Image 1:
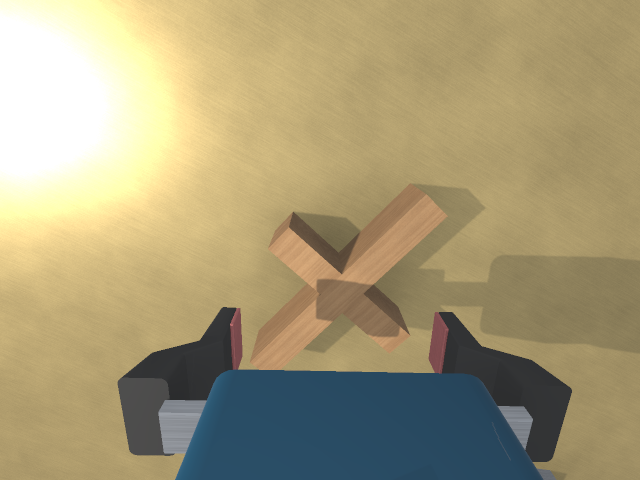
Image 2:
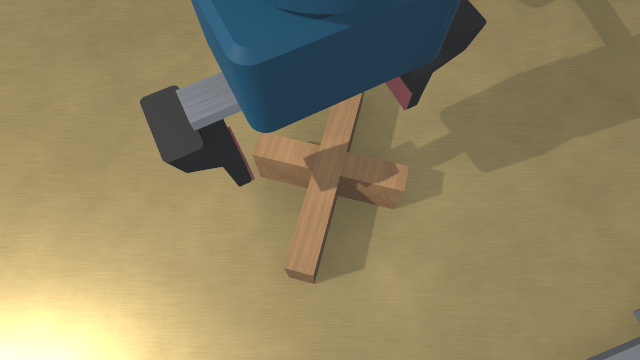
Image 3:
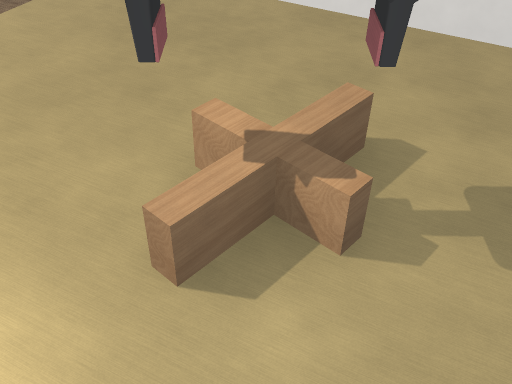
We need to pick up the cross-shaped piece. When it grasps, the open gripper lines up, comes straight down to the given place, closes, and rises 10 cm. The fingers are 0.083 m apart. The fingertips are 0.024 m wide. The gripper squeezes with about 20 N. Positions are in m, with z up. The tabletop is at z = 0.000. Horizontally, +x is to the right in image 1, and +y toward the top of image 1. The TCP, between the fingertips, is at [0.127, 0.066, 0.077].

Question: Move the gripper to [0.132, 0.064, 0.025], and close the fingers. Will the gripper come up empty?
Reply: No

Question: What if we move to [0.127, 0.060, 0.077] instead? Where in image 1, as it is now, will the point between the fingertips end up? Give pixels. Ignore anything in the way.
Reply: [336, 345]

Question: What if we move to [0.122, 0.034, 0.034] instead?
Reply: [323, 340]
